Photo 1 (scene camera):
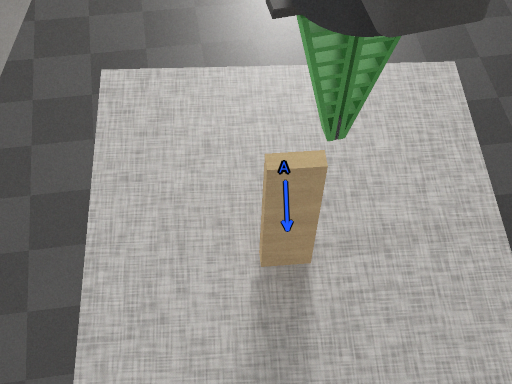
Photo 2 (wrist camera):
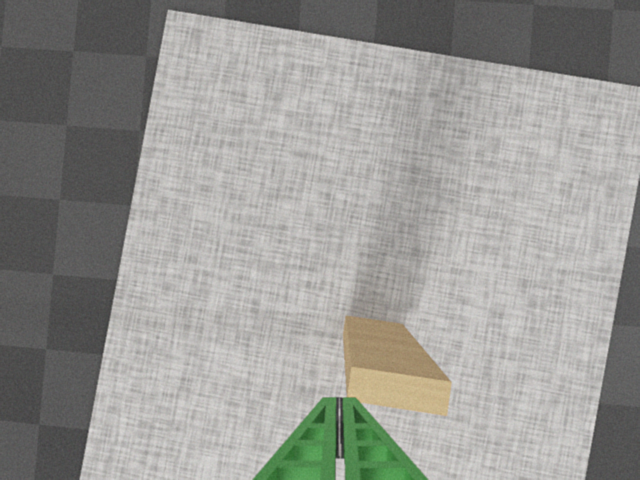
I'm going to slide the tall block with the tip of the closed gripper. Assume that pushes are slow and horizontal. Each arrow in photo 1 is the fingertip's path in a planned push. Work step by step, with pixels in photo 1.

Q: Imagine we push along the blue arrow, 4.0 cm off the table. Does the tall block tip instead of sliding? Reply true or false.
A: Center of mass: (290, 213)
Path: (285, 181) to (287, 229)
The push is 4.0 cm up, and the edge of the base is 0.8 cm past the center of mass.
Tipping takes table friction over about 0.2, and most tables have more.
Answer: true
